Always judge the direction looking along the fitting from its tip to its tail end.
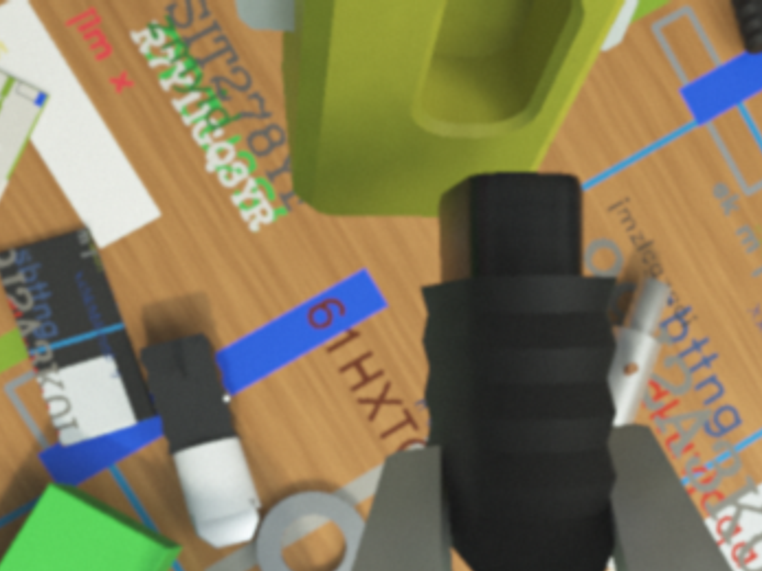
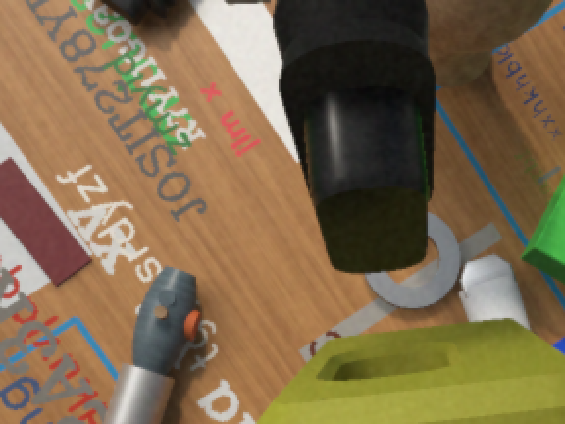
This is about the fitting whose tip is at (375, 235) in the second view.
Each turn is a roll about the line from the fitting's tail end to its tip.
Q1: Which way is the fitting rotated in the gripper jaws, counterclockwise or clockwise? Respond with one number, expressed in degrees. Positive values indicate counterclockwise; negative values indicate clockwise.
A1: 13
